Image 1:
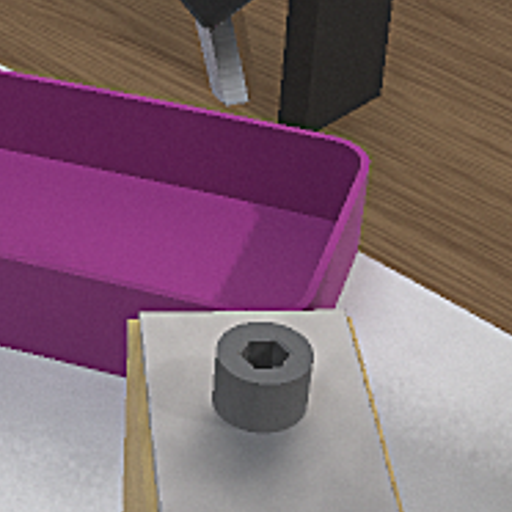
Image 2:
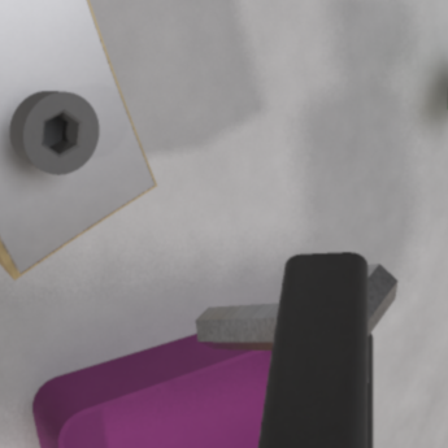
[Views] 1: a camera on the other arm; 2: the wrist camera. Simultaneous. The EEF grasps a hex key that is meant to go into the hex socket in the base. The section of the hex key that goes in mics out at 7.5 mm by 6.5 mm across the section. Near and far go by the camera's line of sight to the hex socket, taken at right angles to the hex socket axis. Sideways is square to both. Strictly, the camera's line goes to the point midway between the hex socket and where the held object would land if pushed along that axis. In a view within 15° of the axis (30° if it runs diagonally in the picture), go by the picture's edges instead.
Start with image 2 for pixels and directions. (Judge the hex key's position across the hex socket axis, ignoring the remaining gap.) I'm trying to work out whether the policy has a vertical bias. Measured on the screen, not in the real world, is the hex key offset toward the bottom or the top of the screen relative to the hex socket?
Bottom
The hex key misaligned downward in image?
Yes
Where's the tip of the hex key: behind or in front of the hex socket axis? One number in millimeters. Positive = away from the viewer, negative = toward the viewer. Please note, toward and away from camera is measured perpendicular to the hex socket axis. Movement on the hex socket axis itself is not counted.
31.3
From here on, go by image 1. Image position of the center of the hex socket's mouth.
(265, 352)
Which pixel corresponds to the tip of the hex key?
(235, 91)
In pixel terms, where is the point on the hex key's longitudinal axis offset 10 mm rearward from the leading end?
(226, 48)
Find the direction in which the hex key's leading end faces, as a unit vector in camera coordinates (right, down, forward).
[0.24, 0.53, 0.81]
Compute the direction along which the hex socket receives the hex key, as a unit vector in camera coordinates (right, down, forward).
[0.01, 0.76, 0.65]
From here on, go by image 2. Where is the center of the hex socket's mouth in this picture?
(62, 133)
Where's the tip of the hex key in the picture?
(209, 328)
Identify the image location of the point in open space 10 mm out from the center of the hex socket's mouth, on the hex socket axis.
(82, 138)
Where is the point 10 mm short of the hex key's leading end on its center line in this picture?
(246, 327)
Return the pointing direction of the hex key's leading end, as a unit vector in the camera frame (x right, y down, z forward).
[-0.78, 0.08, 0.62]
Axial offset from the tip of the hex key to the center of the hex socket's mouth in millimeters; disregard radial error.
25.0 mm
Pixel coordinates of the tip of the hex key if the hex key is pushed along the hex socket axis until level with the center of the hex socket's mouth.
(142, 285)
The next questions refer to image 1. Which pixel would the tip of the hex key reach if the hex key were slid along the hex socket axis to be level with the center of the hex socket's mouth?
(226, 217)
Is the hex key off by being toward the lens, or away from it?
Away from the lens, 35.6 mm.
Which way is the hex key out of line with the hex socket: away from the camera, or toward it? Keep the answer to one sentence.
It is out of line away from the camera.
